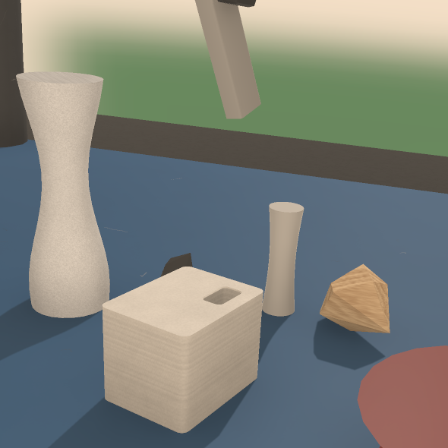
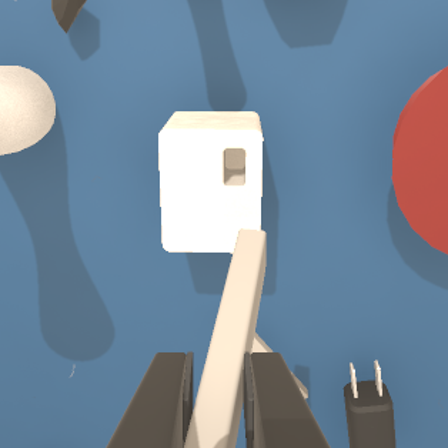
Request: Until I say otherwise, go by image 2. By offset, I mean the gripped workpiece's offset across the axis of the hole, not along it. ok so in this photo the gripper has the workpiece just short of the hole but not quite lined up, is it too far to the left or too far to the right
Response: too far to the right
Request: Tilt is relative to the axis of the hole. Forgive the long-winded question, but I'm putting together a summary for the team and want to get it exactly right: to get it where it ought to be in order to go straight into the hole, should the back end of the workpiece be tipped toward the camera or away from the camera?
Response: Toward
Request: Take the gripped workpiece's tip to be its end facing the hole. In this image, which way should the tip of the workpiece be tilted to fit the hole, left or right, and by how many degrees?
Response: Left, 9 degrees
